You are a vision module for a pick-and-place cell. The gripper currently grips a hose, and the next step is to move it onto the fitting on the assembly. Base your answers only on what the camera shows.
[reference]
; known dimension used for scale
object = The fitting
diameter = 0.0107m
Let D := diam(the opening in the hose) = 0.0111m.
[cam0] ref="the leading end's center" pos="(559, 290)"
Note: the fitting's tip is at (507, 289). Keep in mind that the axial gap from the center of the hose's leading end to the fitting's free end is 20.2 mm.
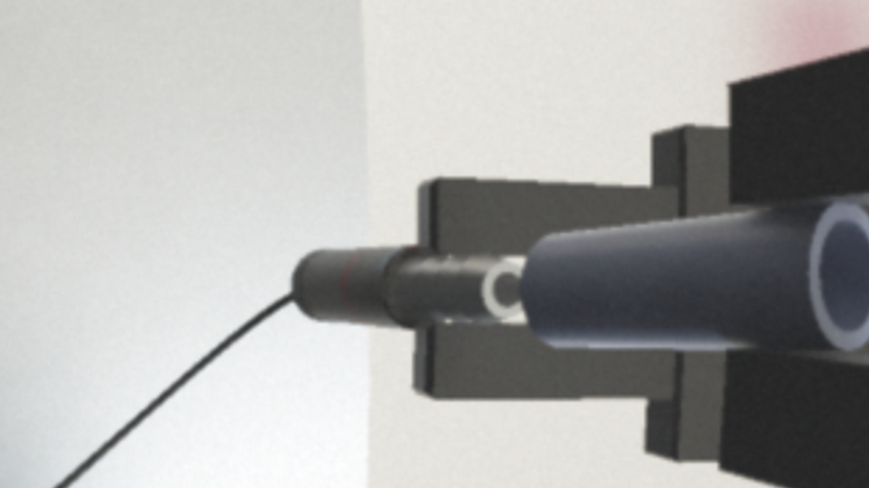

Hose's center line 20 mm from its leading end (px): (668, 285)
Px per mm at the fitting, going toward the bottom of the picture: 6.9
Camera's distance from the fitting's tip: 17.2 cm
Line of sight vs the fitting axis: 31°
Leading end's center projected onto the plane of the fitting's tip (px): (485, 288)
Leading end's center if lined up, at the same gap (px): (582, 291)
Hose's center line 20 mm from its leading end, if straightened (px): (650, 291)
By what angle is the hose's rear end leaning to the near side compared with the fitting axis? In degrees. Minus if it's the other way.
-8
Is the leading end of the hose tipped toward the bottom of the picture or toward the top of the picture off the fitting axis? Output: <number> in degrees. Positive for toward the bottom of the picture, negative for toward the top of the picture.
2
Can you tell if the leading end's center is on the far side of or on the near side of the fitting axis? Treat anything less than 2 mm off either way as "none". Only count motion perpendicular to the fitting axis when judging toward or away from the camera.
Near side
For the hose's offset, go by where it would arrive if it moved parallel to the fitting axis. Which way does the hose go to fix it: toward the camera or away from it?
Away from the camera, 3.8 mm.
